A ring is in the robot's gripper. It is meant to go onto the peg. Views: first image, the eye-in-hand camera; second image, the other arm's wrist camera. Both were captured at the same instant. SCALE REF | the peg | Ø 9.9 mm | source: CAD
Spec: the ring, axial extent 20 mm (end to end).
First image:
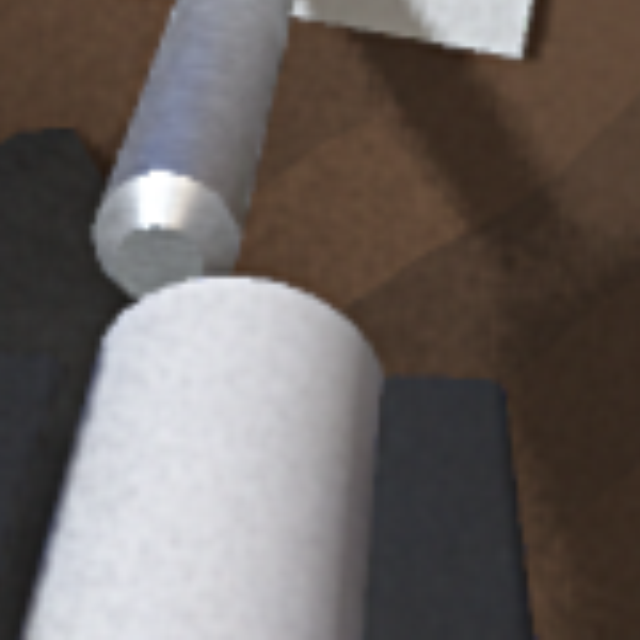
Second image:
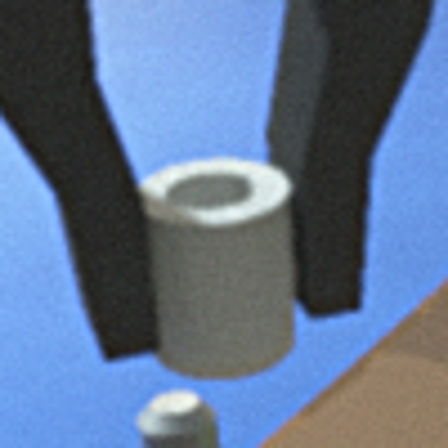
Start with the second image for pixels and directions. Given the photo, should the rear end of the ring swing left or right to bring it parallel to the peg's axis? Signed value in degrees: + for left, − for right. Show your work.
Leading end at [223, 344]
20 mm back along its center line: [211, 192]
If it were straight, that would be at [204, 184]
The difference has a component of 5.6 px right
At about 8.75 px/mm, that's 5.6 / 8.75 = 0.6 mm
Its rear end leans asin(0.6 / 20) = 2° that way, so its leading end points left
Answer: 2
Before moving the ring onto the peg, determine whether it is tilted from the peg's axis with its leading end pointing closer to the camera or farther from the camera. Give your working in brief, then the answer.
If it were straight, the ring would be seen about 67° from end-on
It's seen about 59° from end-on
Its rear end leans 67 - 59 = 8° closer to the camera, so its leading end points farther from the camera
Answer: Farther
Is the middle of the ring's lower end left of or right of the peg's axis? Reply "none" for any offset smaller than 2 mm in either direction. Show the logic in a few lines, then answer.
Leading end at [223, 344], peg at [174, 402]
Gap along the axis ≈ 6.8 mm
Pushed straight on, it lands at [229, 394]
Its miss has a component of 55.7 px right
Scale that way ≈ 8.24 px/mm
Offset = 55.7 / 8.24 = 6.8 mm
Answer: Right
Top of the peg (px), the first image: [159, 264]
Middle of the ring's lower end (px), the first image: [240, 383]
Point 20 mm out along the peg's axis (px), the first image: [60, 600]
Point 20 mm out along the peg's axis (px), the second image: [153, 247]
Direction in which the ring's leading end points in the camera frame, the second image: [0.09, 0.91, 0.40]
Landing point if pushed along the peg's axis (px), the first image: [259, 286]
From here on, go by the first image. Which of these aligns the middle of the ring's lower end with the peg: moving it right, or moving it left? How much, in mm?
Left, 6.8 mm
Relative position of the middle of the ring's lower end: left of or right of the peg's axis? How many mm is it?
Right, 6.8 mm
